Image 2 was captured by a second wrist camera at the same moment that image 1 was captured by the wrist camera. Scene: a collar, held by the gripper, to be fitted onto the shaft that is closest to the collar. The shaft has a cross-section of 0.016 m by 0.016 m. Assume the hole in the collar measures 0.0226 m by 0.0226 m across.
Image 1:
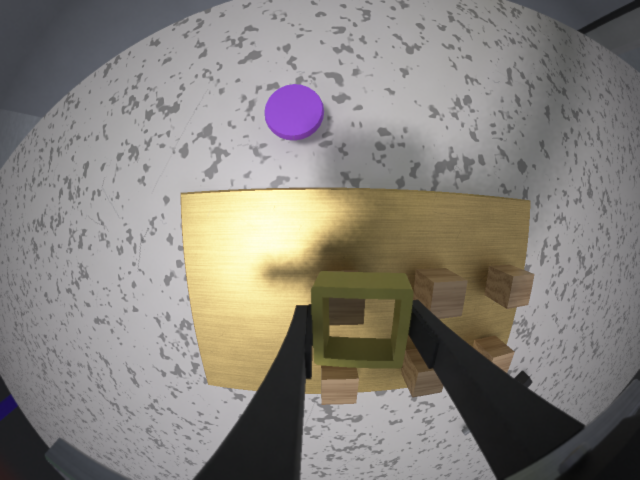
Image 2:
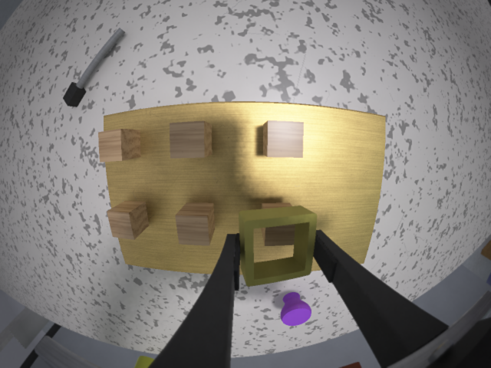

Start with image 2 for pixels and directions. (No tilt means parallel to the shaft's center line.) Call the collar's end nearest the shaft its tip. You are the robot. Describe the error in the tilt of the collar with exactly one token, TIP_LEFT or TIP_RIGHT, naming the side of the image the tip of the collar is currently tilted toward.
TIP_LEFT
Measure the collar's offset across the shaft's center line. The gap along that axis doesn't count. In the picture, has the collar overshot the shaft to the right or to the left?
It has overshot to the left.
